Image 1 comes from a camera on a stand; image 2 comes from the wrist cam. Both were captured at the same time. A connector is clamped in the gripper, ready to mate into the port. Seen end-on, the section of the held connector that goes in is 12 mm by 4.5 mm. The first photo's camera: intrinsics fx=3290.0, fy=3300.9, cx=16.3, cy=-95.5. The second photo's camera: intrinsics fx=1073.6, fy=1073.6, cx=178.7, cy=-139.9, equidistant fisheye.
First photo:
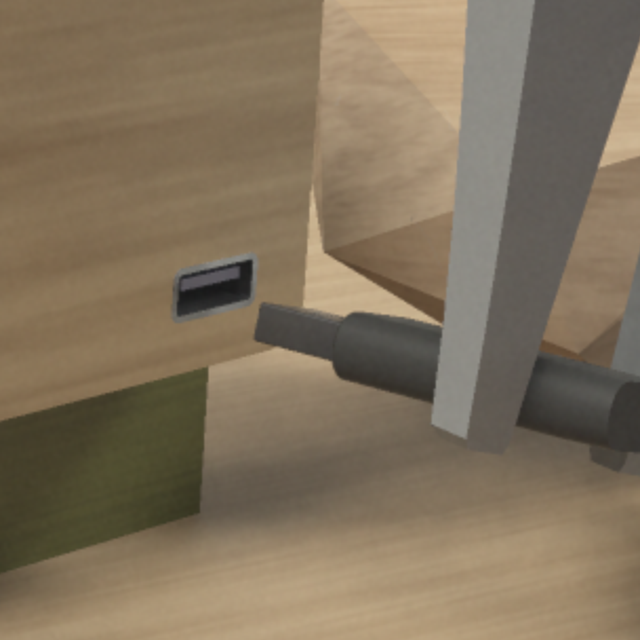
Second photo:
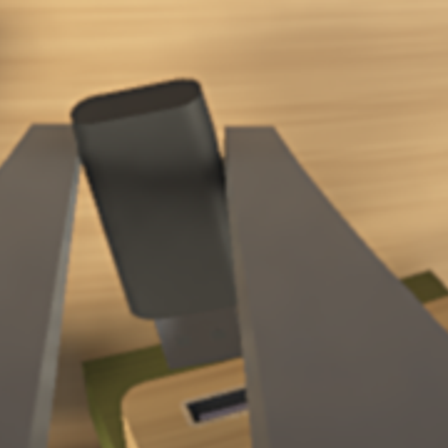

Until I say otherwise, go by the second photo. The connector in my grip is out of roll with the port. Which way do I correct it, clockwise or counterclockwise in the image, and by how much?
Counterclockwise, by 16°.
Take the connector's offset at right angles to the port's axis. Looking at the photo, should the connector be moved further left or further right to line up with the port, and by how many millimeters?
Further right, 2.5 mm
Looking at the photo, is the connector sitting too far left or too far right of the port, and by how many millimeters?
Too far left, 2.5 mm
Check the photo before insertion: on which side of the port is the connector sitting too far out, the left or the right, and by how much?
The left, 2.5 mm
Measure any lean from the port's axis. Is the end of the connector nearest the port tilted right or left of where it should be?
right
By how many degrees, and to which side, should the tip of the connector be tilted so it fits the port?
9° to the left
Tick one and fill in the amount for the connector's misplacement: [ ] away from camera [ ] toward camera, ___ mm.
Away from camera, 1.7 mm
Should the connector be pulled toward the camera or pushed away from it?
pulled
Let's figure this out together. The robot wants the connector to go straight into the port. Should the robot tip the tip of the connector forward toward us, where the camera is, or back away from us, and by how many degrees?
Forward toward us, 3 degrees.
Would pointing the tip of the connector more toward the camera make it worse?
No
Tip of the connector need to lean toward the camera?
Yes
